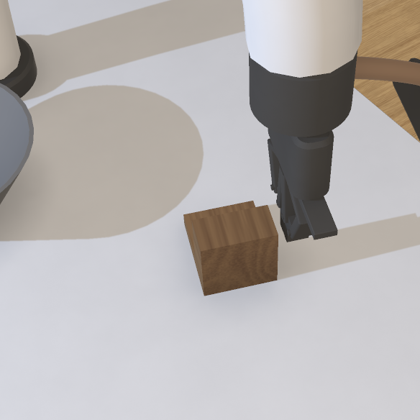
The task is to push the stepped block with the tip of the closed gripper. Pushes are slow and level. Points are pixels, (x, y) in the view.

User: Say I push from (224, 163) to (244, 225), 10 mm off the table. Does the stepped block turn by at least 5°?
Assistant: Yes.
